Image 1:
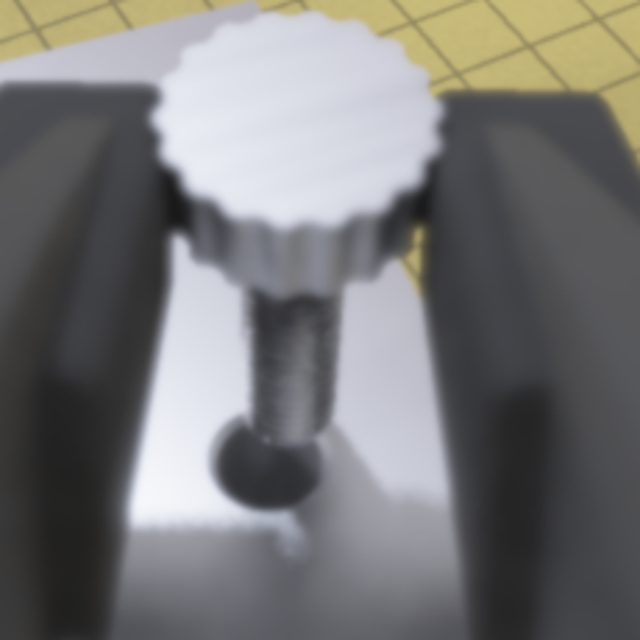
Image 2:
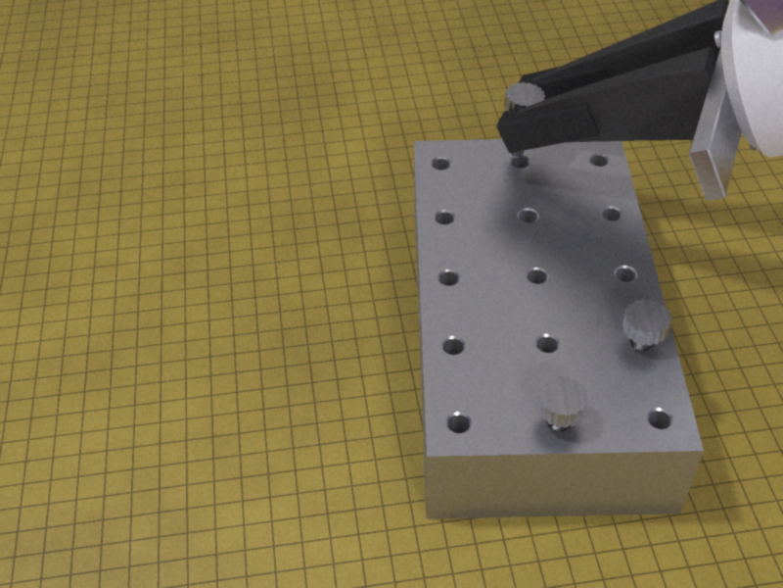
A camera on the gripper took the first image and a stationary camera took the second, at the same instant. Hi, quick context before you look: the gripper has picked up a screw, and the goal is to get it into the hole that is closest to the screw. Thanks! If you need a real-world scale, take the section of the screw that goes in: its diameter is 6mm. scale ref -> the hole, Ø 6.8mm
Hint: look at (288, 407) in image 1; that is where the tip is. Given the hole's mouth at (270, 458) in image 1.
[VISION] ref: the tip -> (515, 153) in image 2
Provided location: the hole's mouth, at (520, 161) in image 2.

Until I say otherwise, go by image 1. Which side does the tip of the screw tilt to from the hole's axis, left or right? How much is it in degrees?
left, 1°
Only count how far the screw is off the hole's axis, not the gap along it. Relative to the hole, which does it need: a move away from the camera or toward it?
toward
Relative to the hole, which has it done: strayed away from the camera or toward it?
away
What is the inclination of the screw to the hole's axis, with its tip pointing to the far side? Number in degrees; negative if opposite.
3
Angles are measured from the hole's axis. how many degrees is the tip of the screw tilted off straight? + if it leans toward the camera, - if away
-3°
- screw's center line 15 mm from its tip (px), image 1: (293, 263)
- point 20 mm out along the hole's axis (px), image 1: (269, 252)
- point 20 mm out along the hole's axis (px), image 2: (524, 119)
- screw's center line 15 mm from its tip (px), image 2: (520, 122)
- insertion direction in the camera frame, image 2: [0.02, 0.68, 0.73]
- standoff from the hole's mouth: 2.5 mm
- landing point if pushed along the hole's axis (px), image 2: (515, 158)
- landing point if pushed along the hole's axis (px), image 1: (288, 430)
